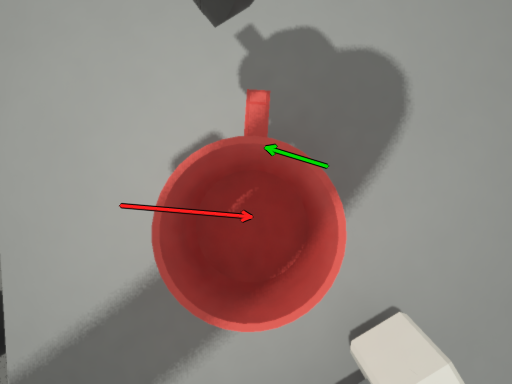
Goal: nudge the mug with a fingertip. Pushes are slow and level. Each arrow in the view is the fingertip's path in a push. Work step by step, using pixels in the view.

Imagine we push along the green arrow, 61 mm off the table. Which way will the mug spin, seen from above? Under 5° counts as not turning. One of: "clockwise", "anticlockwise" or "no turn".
Center of mass: [251, 217]
Path: [326, 166] to [266, 147]
Looking along the push, its line passes 39 mm right of the center of mass.
Pushing on the right turns it counterclockwise.
Answer: anticlockwise
